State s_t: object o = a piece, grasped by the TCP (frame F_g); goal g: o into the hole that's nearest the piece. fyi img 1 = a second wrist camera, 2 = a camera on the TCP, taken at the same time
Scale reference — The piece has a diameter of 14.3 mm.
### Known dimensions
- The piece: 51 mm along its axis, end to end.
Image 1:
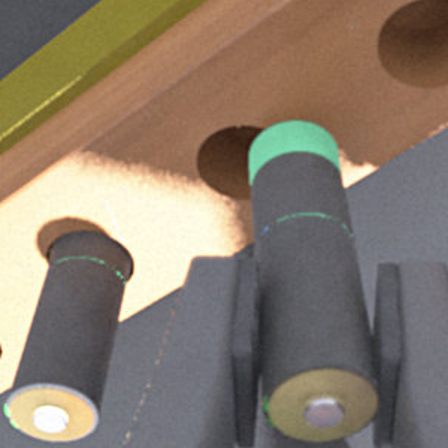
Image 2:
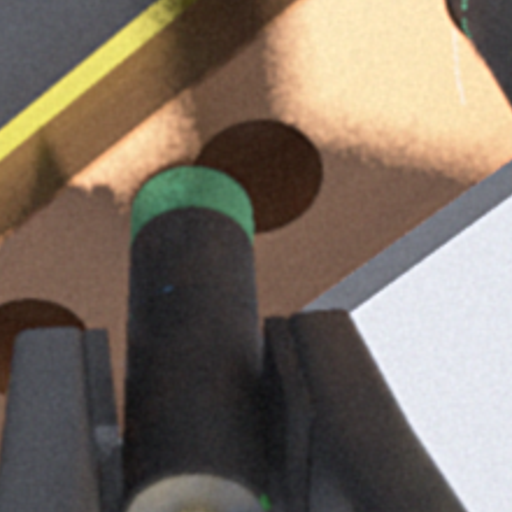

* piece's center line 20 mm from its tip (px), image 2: (192,320)
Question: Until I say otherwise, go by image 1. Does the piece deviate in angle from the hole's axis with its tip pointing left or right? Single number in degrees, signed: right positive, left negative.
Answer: -5
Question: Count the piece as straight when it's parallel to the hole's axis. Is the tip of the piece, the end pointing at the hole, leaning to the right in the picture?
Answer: No
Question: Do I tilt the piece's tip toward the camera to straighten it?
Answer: Yes.
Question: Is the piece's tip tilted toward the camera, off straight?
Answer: No.
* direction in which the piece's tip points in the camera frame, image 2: [0.01, -0.57, 0.82]
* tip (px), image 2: (191,214)
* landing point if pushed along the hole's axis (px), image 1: (293,148)
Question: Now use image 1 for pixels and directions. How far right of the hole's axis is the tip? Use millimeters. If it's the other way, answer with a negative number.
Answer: 7.8
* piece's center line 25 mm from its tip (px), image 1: (306,261)
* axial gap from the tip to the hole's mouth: 1.9 mm
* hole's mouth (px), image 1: (244,163)
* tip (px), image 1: (293,155)
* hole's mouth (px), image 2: (256,177)
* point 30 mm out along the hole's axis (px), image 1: (232,300)
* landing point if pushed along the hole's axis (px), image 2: (189,206)
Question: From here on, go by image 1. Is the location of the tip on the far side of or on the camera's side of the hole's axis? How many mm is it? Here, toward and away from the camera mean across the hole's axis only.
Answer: 3.9 mm to the camera's side
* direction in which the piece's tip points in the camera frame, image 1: [-0.06, -0.58, 0.81]
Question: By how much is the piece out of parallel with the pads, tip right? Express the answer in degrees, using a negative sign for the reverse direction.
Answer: -6
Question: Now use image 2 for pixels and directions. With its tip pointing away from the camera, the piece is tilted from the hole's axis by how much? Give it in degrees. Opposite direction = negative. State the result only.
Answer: -1
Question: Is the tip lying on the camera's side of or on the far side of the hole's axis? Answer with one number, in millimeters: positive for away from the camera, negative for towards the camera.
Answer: 1.9
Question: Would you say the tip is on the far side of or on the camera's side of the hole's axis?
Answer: far side
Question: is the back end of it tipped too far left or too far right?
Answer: left
